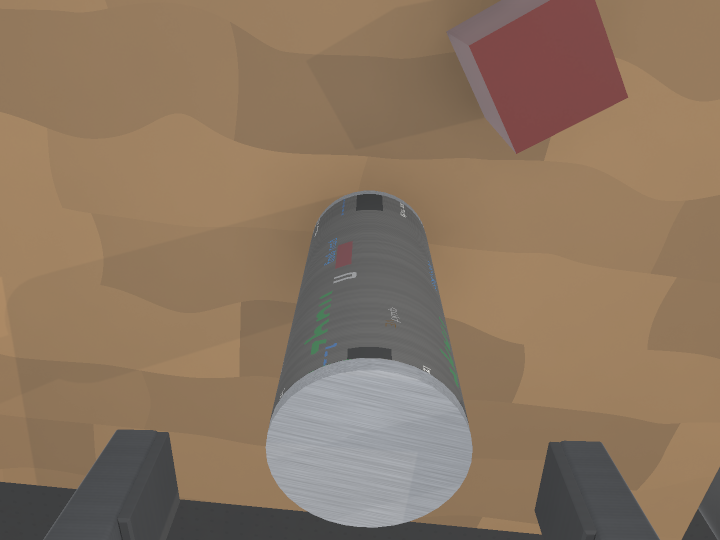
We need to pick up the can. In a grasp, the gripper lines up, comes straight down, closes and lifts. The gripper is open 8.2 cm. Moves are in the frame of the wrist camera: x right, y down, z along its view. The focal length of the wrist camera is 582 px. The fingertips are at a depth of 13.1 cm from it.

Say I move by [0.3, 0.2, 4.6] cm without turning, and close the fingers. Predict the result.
It's held firmly, and lifts cleanly.

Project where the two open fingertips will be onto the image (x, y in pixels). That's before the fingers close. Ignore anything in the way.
[231, 424] and [502, 431]

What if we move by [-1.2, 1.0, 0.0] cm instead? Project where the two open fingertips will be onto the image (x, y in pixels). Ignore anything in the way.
[121, 512] and [486, 521]

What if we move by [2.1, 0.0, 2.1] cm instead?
[281, 441] and [597, 449]

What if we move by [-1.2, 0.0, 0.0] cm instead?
[124, 466] and [489, 476]

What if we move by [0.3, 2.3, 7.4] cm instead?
[248, 461] and [482, 467]
